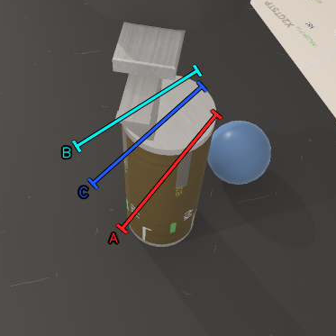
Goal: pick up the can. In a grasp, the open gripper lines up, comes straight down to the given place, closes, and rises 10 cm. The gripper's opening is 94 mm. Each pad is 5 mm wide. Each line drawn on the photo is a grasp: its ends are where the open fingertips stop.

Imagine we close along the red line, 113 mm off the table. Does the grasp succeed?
No.
